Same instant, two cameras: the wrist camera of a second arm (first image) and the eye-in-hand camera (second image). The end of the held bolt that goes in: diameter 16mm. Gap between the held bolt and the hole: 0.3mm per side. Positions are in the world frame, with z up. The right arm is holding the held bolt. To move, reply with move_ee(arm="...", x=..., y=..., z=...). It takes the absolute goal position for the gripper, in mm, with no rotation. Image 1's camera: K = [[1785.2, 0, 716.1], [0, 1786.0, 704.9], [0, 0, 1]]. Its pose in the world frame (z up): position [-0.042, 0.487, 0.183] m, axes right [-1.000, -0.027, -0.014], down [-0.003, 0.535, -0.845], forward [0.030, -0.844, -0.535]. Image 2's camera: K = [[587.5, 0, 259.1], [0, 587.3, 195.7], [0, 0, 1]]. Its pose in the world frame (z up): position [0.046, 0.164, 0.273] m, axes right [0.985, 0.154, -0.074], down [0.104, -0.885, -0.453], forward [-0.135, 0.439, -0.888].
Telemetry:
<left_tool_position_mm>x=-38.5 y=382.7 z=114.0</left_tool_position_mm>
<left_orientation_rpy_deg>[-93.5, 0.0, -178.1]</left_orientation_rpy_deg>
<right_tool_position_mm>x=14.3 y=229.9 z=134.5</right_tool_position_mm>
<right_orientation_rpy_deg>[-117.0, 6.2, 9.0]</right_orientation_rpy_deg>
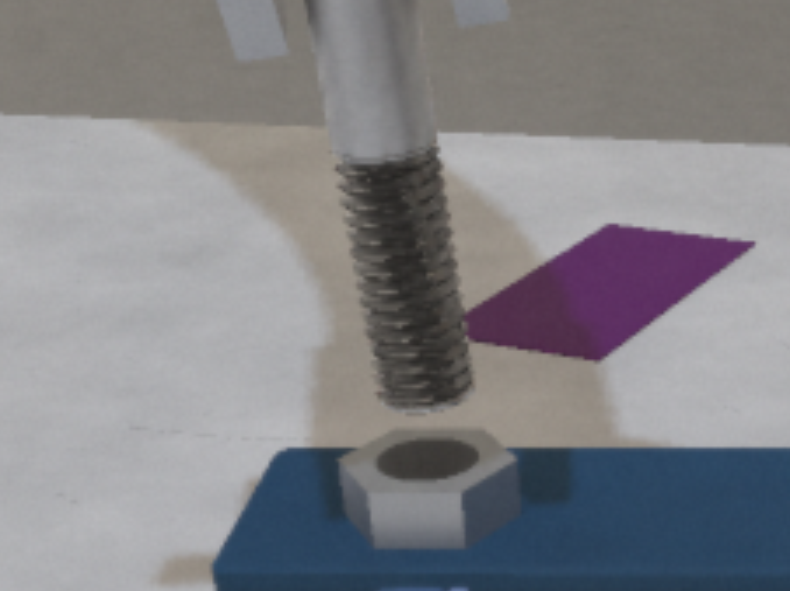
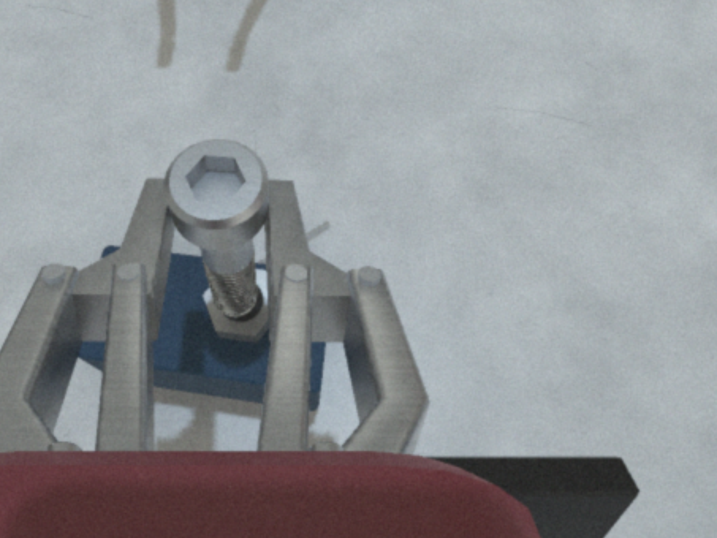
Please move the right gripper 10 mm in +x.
move_ee(arm="right", x=24.3, y=229.9, z=134.5)
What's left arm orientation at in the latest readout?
[-93.5, 0.0, -178.1]
